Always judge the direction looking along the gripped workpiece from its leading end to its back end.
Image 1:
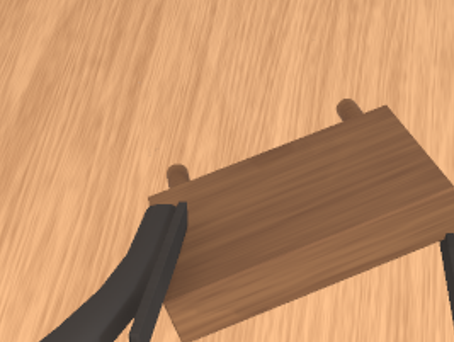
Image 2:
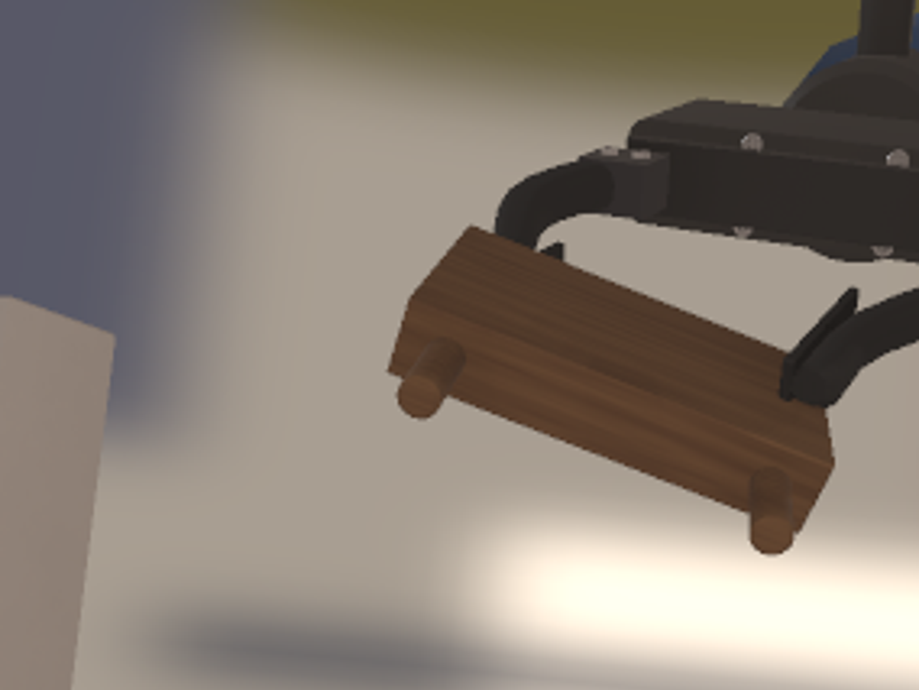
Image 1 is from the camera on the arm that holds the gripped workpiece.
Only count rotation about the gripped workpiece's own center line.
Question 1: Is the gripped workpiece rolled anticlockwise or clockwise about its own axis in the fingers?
Clockwise
